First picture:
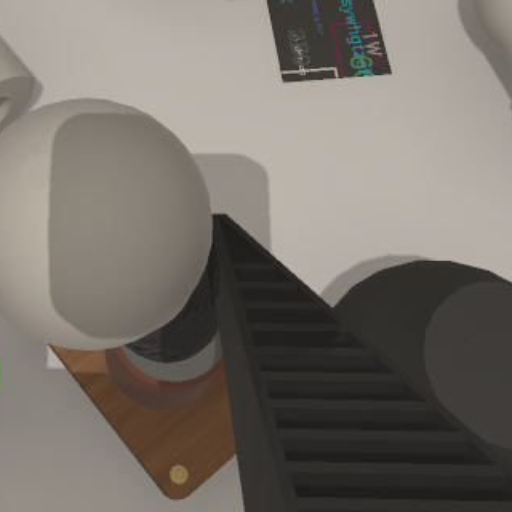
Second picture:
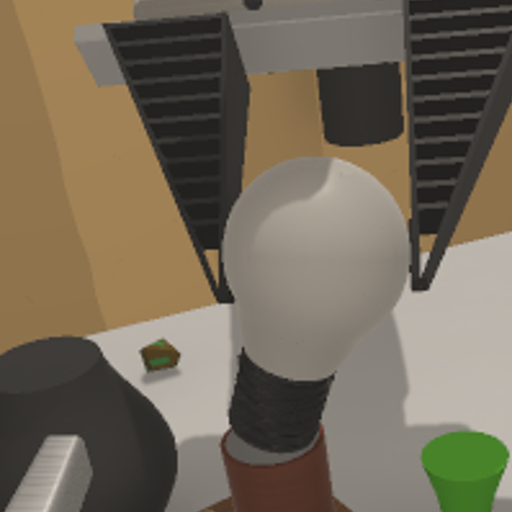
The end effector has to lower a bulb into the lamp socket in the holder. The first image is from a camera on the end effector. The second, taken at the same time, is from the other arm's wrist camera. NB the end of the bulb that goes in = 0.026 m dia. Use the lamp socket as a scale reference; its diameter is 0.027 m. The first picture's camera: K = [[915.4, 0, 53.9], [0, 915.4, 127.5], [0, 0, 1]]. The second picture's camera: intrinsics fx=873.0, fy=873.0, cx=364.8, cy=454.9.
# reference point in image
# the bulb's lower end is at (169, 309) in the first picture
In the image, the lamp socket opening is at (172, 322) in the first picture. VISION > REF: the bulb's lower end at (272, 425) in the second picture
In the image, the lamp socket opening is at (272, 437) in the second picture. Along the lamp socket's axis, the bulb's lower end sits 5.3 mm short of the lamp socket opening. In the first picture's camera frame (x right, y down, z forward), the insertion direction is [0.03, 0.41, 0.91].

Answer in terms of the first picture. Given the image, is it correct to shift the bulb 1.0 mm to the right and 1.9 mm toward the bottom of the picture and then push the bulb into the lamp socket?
No. Tilt the bulb's top 20.7° to the right and 4.8° toward the bottom of the picture, pivoting on its leading end. Then make that move, and guide it straight in.
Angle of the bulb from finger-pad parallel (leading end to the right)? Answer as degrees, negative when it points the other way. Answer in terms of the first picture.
+20.8
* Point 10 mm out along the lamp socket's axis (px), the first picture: (176, 313)
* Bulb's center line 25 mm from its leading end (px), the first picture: (136, 274)
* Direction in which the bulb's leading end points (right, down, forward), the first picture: [0.38, 0.45, 0.81]
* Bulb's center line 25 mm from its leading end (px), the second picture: (291, 353)
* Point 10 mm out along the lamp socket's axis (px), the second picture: (267, 407)
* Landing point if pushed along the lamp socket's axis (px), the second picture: (274, 440)
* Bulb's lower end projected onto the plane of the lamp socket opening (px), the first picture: (167, 314)
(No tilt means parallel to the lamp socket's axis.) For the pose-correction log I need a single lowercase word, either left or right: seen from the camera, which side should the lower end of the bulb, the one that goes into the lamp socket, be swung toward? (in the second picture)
right
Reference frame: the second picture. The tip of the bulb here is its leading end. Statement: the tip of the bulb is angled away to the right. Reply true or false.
false
